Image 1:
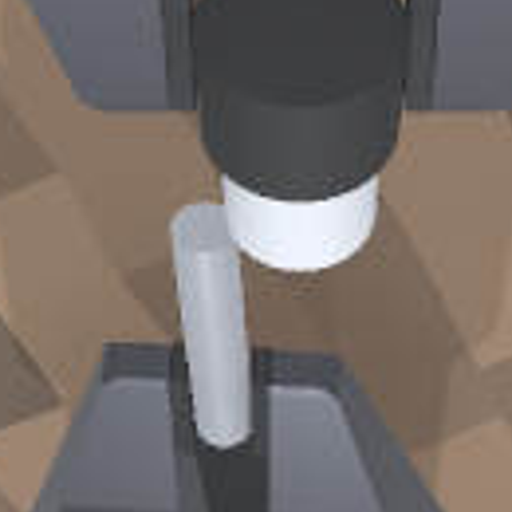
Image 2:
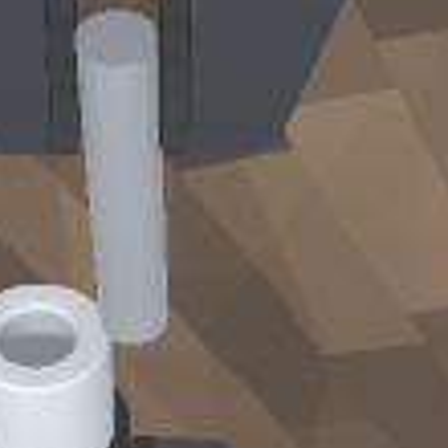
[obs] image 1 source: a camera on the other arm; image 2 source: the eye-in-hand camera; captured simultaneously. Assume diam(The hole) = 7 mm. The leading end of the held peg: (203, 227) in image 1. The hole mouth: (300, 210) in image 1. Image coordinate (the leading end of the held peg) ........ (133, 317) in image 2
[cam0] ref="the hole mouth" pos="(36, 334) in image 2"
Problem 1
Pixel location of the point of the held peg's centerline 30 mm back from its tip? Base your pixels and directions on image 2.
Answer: (116, 56)
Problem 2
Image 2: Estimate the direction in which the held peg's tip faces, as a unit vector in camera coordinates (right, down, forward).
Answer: [0.03, 0.57, 0.82]
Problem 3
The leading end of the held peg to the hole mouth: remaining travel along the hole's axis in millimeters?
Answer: 2.4 mm
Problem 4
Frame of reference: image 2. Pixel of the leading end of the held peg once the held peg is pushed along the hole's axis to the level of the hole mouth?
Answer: (134, 337)
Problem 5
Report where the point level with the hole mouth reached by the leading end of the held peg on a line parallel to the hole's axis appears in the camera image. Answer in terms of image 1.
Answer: (201, 211)
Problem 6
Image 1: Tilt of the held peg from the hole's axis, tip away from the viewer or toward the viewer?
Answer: away
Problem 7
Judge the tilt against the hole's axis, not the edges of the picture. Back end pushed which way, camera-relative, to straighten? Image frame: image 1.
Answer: Away from the camera.
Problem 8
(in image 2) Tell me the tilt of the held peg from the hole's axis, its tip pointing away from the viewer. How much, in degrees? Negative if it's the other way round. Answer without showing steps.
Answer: 5
